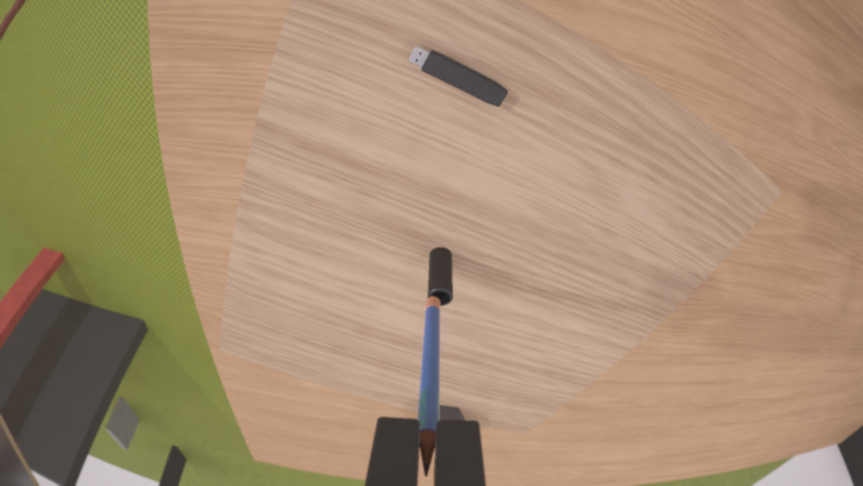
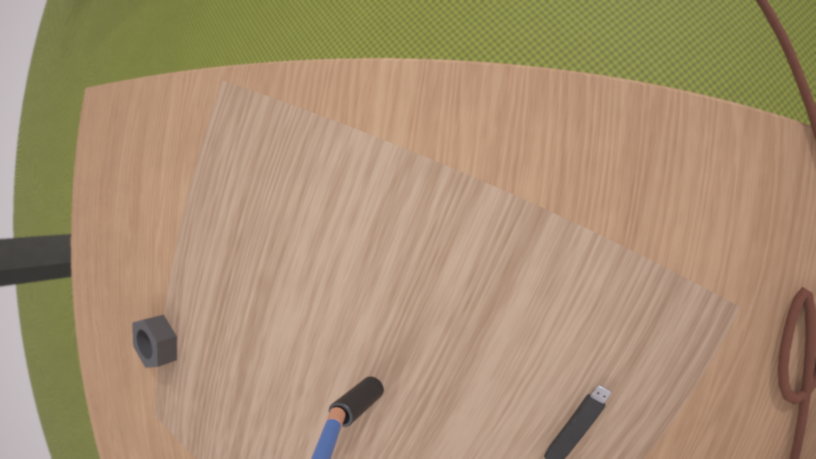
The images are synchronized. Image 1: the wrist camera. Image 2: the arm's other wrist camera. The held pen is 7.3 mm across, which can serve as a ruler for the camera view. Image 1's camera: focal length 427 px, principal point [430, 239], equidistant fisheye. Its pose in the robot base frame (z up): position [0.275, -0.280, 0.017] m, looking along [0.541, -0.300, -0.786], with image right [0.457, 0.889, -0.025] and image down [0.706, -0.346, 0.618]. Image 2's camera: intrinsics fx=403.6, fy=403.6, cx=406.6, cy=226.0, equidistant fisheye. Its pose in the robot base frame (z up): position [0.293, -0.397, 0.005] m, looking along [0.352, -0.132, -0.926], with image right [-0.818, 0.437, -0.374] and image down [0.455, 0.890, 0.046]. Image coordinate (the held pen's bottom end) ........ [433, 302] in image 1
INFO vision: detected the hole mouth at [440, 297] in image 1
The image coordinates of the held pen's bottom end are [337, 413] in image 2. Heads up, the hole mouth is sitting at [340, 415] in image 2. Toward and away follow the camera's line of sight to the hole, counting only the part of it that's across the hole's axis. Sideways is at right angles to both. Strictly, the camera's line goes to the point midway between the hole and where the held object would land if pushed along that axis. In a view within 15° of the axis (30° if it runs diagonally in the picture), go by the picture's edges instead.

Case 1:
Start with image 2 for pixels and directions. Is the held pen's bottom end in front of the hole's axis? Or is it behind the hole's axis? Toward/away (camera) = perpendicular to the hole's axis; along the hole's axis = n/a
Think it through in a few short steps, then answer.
Image 2: leading end at [337, 413], hole at [340, 415]
Image 1: leading end at [433, 302], hole at [440, 297]
Let g be the gap along the axis, d the offset away from image 2's camera, and s the offset downward in image 2
s ≈ -1.4 mm
In image 2 it looks 0.4 mm out along the axis: 0.68 g + 0.74 d = 0.4
In image 1 it looks -3.7 mm across the axis (right is positive): 0.7 d + 0.71 s = -3.7
Solving: g = 4.8 mm, d = -3.9 mm
Answer: In front
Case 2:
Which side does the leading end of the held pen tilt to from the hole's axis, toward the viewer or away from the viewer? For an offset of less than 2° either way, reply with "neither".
Away
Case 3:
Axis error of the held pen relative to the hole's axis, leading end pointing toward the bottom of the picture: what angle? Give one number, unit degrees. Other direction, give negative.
-15
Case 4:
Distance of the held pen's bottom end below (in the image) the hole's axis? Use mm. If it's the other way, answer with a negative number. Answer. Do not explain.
-1.4
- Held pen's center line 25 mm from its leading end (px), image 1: [432, 324]
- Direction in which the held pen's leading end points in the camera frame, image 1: [0.02, -0.29, 0.96]
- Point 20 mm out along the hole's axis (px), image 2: [317, 433]
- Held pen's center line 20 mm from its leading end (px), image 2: [329, 435]
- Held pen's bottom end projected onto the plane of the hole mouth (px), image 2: [342, 409]
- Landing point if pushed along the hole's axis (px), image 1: [433, 295]
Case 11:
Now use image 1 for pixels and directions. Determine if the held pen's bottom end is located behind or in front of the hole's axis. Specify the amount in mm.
1.6 mm in front
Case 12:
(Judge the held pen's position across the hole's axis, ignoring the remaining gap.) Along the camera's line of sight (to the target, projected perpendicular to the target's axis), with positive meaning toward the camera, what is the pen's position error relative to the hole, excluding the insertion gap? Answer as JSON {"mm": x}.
{"mm": 1.6}
